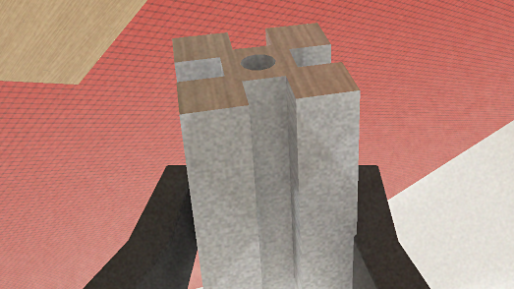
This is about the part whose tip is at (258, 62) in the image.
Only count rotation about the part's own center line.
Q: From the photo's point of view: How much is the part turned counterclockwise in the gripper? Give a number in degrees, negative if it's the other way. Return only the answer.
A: 14
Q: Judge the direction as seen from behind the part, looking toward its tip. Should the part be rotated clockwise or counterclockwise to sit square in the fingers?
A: Counterclockwise
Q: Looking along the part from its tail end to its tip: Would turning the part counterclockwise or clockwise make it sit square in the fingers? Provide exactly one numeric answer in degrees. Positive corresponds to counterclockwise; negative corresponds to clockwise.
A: 14
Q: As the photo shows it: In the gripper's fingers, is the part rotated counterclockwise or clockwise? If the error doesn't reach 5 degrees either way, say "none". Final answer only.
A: Counterclockwise
